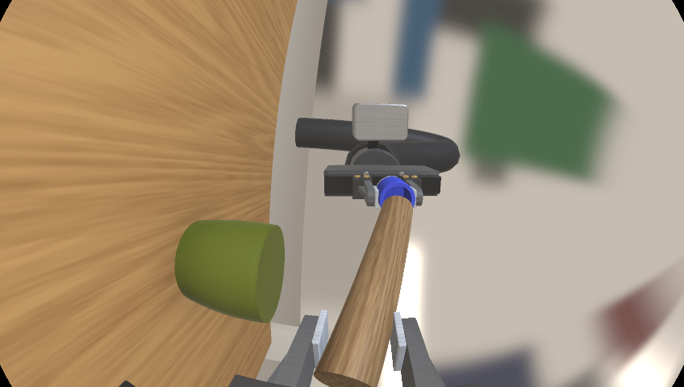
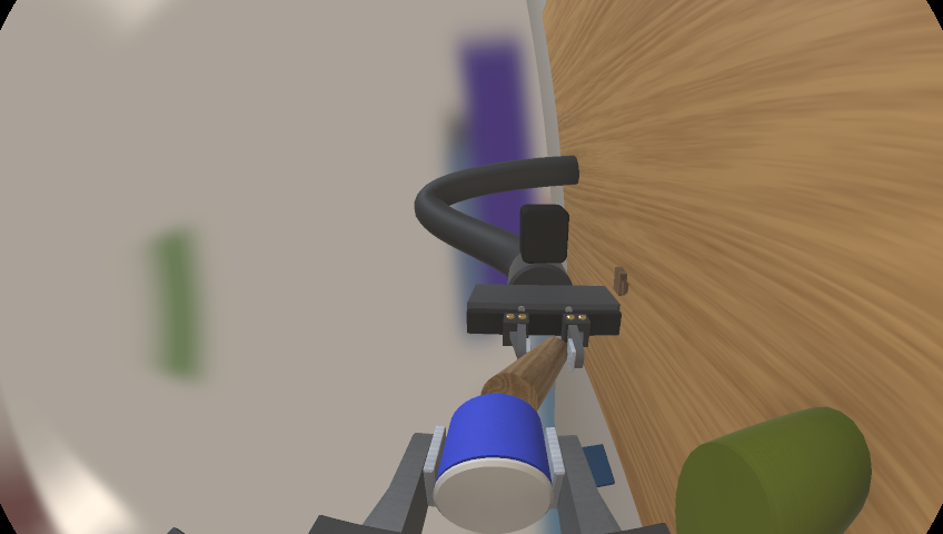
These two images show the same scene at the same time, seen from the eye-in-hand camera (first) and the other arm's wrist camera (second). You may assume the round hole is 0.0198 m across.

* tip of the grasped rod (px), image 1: [397, 209]
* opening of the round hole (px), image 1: [397, 200]
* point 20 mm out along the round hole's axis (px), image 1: [404, 208]
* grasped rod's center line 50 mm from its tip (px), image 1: [382, 266]
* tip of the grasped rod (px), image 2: [508, 401]
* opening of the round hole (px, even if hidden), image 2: [495, 430]
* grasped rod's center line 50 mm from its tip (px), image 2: [537, 370]
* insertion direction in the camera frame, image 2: [-0.08, 0.16, -0.98]
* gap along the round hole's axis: 17.8 mm
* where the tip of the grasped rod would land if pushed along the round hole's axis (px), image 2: [509, 434]
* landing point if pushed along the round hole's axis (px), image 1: [392, 202]

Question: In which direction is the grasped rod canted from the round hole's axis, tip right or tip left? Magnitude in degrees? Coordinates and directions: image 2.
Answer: left, 17 degrees

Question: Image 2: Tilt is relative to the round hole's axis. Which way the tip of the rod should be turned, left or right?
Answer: It should be turned to the right.

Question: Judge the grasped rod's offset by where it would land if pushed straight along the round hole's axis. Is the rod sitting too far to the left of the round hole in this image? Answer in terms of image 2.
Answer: No

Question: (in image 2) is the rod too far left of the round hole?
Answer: no

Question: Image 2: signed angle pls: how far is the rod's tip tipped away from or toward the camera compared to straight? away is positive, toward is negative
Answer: -15°

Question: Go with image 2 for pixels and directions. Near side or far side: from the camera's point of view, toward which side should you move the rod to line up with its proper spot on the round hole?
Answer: Near side

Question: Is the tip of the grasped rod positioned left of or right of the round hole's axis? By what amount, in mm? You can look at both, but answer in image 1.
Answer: left, 3.9 mm

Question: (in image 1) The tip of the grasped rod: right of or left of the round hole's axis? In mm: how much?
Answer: left, 3.9 mm
